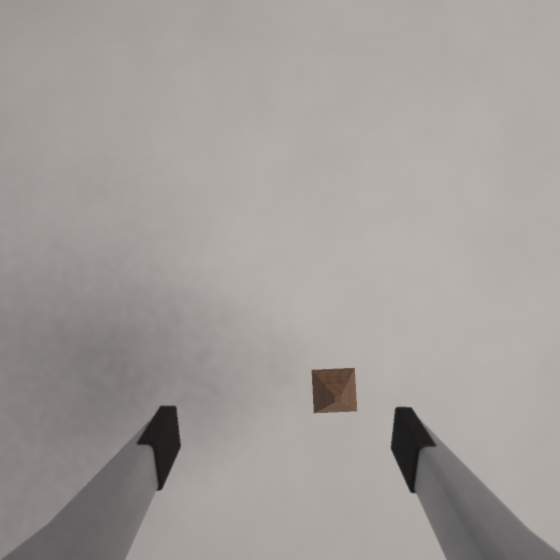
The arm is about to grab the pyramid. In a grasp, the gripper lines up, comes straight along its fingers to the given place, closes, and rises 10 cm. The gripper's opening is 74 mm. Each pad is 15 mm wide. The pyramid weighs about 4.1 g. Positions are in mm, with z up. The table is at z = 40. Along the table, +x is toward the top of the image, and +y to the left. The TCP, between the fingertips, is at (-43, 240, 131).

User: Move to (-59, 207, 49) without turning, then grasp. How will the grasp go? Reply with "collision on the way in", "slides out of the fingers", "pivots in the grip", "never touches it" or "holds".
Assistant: slides out of the fingers

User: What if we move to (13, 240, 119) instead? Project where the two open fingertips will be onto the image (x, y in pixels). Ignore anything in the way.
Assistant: (192, 269) and (378, 268)
